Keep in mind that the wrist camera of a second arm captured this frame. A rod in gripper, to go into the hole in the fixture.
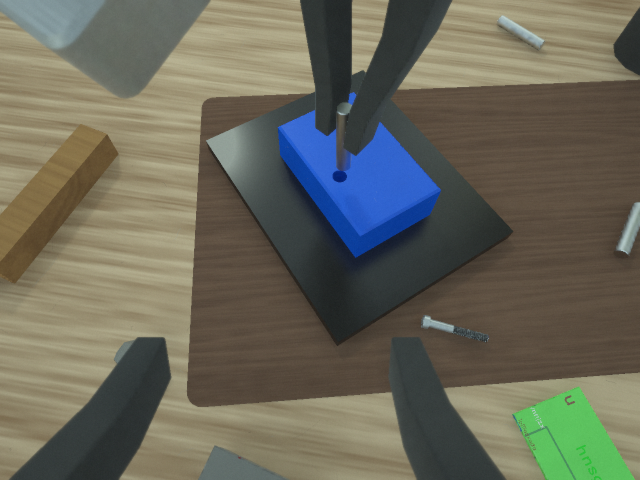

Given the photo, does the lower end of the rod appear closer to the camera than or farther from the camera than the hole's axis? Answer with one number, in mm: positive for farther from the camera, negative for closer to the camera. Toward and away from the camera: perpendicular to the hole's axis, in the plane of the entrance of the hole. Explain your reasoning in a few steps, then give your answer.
Lower end at (343, 165), hole at (339, 176)
Gap along the axis ≈ 15.1 mm
Pushed straight in, it lands at (341, 180)
Its miss has a component of 4.3 px closer to the camera
Scale that way ≈ 1.38 px/mm
Offset = 4.3 / 1.38 = 3.1 mm
Final answer: -3.1

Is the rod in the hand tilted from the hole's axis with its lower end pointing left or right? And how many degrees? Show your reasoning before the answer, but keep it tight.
Lower end at (343, 165)
30 mm back along its center line: (344, 127)
If it were straight, that would be at (347, 129)
The difference has a component of 3.4 px left
At about 1.96 px/mm, that's 3.4 / 1.96 = 1.7 mm
Its rear end leans asin(1.7 / 30) = 3° that way, so its lower end points right
Final answer: right, 3°

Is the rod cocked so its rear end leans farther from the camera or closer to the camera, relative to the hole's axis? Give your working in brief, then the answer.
If it were straight, the rod would be seen about 37° from end-on
It's seen about 39° from end-on
Its rear end leans 39 - 37 = 2° farther from the camera, so its lower end points closer to the camera
Final answer: farther
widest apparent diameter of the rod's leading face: 14 px
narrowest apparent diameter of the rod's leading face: 11 px
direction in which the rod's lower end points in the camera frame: [0.03, 0.50, 0.87]
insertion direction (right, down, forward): [-0.02, 0.46, 0.89]
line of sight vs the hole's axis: 36°
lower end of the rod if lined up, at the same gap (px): (341, 160)
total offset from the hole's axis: 3.4 mm
